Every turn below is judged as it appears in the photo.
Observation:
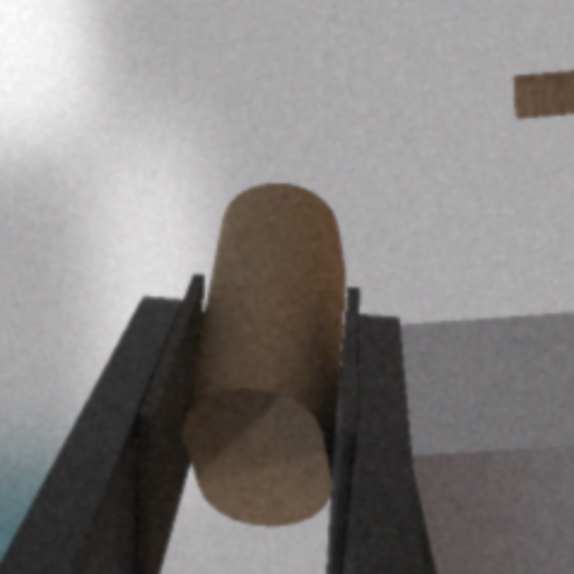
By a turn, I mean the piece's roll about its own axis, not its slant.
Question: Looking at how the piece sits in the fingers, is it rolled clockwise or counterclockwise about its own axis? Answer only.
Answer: Counterclockwise
